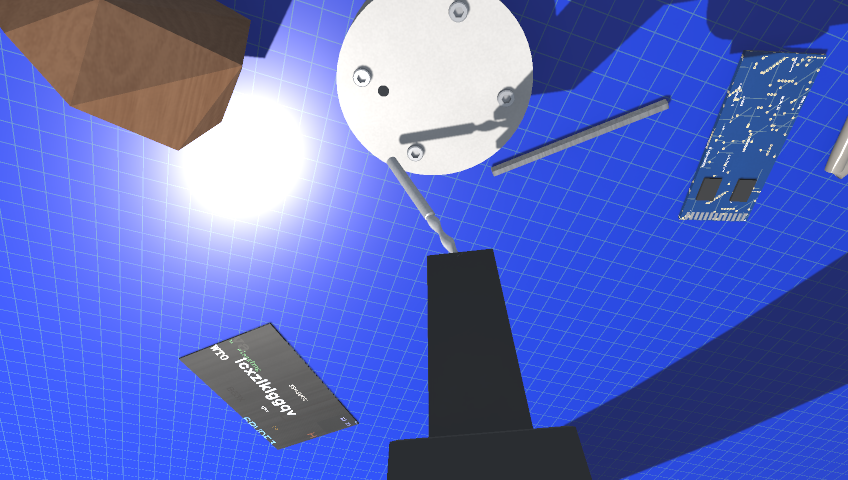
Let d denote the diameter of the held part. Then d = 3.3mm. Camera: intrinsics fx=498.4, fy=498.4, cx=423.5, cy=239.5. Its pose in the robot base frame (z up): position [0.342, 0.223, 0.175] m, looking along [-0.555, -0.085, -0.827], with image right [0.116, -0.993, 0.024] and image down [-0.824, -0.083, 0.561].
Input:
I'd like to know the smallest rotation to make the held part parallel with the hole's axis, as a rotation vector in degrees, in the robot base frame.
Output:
[-29, 14, 0]

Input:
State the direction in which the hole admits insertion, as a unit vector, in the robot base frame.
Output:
[0.00, 0.00, -1.00]

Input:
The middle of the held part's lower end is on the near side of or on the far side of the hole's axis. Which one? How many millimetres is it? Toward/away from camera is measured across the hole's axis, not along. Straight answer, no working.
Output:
19 mm to the far side

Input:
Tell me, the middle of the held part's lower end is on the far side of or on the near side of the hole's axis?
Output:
Far side

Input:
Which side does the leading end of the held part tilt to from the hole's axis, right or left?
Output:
Left

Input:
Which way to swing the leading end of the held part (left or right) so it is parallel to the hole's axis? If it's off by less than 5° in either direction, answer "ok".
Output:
Right

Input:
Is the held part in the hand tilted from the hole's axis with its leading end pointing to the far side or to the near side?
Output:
Near side

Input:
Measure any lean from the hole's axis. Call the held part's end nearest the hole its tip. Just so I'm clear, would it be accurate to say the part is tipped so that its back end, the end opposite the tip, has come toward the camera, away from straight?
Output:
No

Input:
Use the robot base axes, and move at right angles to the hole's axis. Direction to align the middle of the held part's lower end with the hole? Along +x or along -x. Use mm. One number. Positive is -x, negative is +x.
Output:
-19

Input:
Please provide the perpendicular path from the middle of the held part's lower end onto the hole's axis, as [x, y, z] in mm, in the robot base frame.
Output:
[19.4, 4.1, 0.0]
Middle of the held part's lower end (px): (390, 160)
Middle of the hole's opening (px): (383, 91)
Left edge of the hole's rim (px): (377, 90)
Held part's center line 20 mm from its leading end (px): (419, 201)
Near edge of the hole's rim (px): (384, 85)
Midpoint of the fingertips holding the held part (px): (461, 269)
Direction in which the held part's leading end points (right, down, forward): [-0.47, -0.70, 0.54]
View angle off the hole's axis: 18°
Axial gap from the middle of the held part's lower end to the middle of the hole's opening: 8 mm
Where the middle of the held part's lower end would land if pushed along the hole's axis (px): (391, 150)
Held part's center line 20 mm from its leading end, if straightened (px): (388, 190)
